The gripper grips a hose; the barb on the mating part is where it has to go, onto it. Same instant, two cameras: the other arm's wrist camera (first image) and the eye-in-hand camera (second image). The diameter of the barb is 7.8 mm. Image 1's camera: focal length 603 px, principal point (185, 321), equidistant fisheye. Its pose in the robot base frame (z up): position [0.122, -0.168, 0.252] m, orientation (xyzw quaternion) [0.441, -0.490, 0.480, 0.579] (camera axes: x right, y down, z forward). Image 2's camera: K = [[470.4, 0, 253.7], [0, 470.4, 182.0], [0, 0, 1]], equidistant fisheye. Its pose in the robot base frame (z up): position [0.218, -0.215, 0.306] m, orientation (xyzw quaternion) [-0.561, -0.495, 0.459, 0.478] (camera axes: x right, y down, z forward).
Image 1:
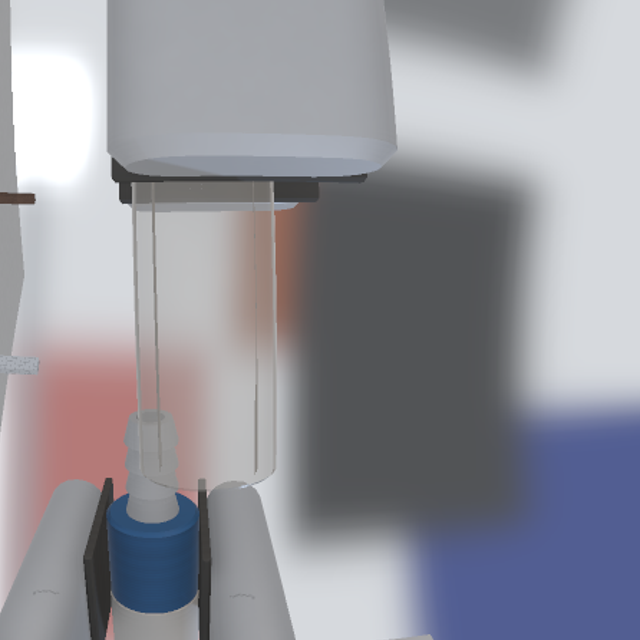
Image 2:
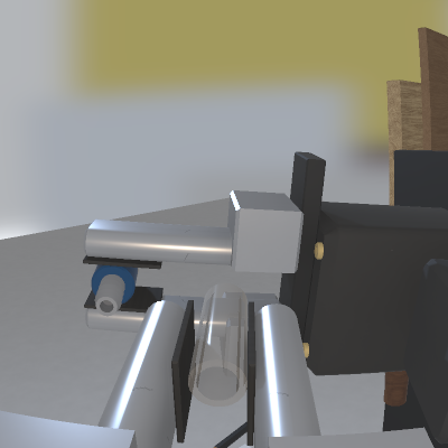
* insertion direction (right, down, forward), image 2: [-0.17, -0.18, 0.97]
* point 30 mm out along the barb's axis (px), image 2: (90, 362)
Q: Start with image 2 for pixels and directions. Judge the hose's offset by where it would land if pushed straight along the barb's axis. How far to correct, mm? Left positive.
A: 32 mm
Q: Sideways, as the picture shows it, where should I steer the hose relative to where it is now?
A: Further left
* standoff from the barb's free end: 8 mm
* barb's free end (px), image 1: (150, 416)
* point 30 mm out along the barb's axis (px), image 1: (148, 197)
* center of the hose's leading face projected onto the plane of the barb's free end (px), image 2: (222, 289)
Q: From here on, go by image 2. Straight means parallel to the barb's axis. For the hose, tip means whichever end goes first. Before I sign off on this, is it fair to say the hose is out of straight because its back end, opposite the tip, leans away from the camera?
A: Yes
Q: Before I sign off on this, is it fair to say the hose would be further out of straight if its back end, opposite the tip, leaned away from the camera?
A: Yes
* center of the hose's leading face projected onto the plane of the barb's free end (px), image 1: (206, 551)
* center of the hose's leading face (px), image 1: (208, 469)
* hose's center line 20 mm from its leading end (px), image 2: (221, 340)
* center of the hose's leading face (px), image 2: (225, 302)
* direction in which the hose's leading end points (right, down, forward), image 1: [0.02, 1.00, 0.08]
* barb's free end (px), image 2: (106, 306)
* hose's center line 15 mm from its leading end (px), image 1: (205, 289)
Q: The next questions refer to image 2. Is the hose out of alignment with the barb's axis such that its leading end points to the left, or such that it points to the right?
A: right
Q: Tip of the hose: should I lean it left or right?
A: Left.
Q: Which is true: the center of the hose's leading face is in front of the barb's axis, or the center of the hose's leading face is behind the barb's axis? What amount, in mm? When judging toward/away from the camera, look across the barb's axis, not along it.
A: in front, 7 mm
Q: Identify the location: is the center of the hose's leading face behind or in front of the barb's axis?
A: in front
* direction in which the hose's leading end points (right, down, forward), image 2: [-0.01, -0.19, 0.98]
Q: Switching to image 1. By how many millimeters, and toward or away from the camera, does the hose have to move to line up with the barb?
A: 32 mm away from the camera.
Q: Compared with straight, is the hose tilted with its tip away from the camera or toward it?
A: It's tilted with its tip toward the camera.
